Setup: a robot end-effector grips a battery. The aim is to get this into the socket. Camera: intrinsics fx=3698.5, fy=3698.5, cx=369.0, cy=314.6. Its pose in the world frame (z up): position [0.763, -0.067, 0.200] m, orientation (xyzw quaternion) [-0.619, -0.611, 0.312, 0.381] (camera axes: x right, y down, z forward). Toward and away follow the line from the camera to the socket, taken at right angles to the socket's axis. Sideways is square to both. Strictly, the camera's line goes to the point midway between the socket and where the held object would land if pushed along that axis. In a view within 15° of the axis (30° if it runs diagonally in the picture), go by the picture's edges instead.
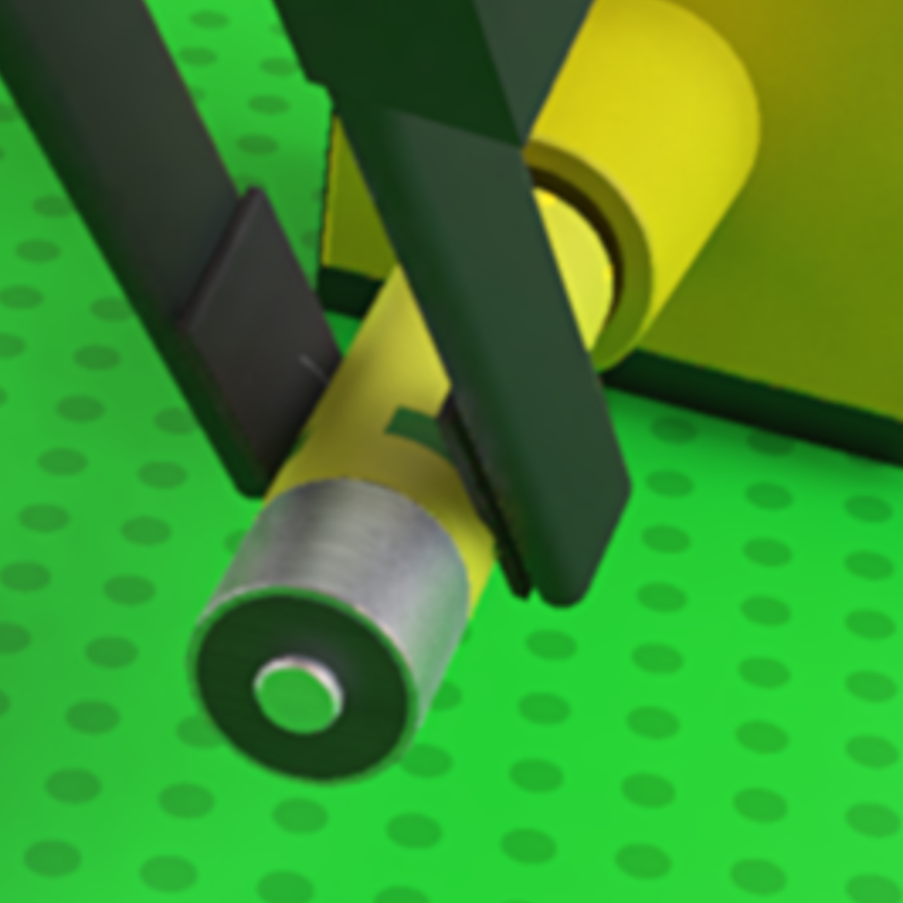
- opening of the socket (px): (523, 259)
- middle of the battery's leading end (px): (511, 273)
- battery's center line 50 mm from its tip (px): (356, 579)
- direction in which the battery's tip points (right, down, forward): [0.27, -0.48, 0.83]
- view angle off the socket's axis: 34°
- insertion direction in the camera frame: [0.37, -0.46, 0.81]
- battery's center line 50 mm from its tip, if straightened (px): (295, 560)
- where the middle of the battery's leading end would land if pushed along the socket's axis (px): (529, 249)
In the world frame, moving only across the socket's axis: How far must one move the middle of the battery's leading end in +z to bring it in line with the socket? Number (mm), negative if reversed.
-1
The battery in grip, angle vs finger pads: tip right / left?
left
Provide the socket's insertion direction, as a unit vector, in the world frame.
[-0.91, 0.42, 0.00]
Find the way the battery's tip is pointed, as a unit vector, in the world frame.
[-0.94, 0.33, 0.01]
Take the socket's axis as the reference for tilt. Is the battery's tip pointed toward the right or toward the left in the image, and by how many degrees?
Toward the left, 5°
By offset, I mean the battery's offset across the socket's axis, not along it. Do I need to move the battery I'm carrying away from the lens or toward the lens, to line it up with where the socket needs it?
I need to move it away from the lens.
